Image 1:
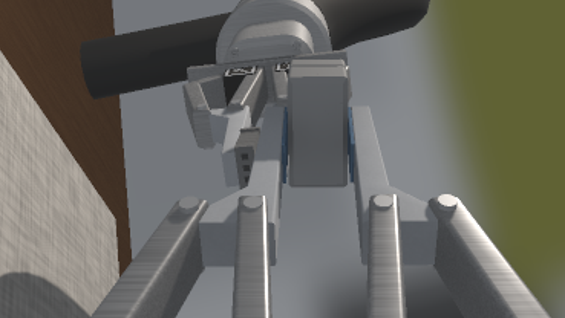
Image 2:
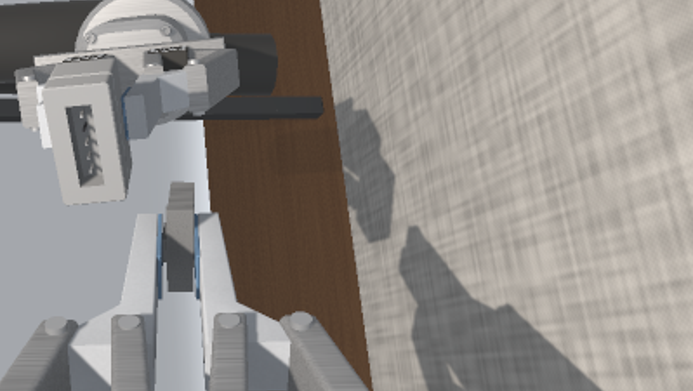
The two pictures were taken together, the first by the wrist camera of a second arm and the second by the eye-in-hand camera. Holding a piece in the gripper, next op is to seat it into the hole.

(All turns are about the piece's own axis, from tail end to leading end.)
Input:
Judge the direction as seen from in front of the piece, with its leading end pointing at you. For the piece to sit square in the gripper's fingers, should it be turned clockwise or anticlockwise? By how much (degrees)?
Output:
0°
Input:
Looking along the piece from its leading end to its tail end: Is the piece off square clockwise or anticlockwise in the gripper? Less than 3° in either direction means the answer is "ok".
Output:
ok
